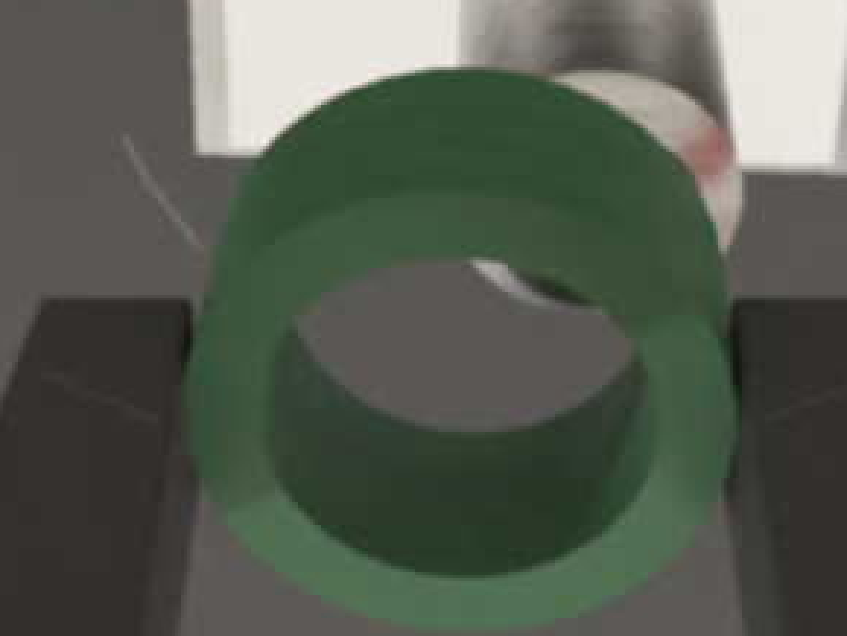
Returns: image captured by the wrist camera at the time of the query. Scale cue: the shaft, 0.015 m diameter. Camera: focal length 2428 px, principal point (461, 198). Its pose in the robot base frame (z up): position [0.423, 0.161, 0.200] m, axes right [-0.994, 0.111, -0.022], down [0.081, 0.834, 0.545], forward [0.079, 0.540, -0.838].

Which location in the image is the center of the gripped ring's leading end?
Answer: (469, 285)
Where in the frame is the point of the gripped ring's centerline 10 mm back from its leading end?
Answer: (459, 405)
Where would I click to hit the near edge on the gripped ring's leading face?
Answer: (464, 63)
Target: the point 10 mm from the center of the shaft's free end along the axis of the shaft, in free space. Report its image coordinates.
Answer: (601, 335)
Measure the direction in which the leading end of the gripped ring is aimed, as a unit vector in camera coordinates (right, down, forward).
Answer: [0.05, -0.54, 0.84]
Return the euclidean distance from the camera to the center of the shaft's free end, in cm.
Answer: 12.3 cm
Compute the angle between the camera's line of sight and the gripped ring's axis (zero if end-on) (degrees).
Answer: 35
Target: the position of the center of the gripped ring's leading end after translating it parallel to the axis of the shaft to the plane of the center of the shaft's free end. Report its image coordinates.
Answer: (469, 263)
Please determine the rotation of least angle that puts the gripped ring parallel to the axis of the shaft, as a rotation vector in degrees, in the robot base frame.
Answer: [-1, -1, 0]
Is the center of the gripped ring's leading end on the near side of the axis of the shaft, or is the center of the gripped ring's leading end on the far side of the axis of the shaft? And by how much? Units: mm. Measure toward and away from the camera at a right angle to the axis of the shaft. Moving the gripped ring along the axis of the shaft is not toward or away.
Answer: 2.7 mm to the far side
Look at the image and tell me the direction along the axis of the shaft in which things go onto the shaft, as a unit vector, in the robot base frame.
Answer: [0.00, 0.00, -1.00]
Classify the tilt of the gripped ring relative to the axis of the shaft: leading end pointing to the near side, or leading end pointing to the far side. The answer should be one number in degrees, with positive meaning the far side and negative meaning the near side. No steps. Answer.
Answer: 1
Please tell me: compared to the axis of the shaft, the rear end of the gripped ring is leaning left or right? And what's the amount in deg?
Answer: 1° left
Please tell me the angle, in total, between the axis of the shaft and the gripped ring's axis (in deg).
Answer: 2
